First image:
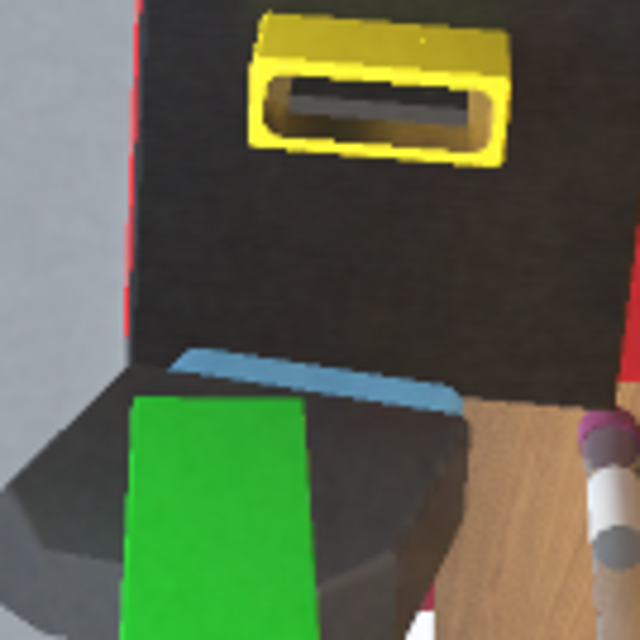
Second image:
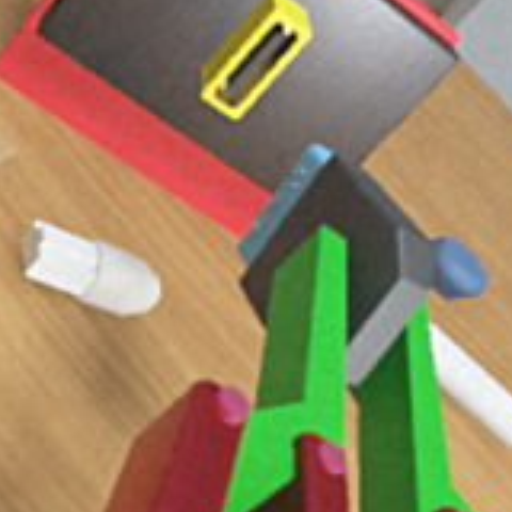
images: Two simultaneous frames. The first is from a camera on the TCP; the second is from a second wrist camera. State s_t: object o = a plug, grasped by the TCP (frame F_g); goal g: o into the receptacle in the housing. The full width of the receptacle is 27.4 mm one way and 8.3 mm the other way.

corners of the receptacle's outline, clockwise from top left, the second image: [278, 16], [303, 36], [234, 112], [209, 95]
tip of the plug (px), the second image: [286, 204]
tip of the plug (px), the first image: [318, 405]
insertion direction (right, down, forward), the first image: [0.10, -0.37, 0.93]
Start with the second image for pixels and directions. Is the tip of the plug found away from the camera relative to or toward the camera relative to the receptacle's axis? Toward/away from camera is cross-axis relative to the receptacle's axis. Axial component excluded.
toward
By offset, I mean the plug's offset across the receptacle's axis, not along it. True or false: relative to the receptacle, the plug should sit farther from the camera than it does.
True
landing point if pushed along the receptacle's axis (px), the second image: [264, 57]
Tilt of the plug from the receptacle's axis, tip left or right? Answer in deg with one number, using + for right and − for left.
-15
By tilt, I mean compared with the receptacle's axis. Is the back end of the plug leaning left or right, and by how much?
Right, 15°
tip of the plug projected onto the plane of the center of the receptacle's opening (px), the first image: [352, 110]
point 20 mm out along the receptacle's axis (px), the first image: [371, 185]
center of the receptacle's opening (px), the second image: [255, 65]
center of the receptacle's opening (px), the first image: [377, 113]
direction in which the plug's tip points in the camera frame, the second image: [-0.38, -0.35, 0.85]
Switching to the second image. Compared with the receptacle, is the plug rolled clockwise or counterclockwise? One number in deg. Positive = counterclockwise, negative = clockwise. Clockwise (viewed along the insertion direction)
2
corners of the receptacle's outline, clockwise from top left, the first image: [265, 72], [496, 91], [490, 155], [261, 135]
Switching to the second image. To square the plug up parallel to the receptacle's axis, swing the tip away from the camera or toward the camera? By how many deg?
toward, 1°
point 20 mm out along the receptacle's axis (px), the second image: [260, 102]
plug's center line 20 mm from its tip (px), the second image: [323, 257]
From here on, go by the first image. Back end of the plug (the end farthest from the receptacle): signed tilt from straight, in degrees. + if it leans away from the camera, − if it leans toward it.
-9°
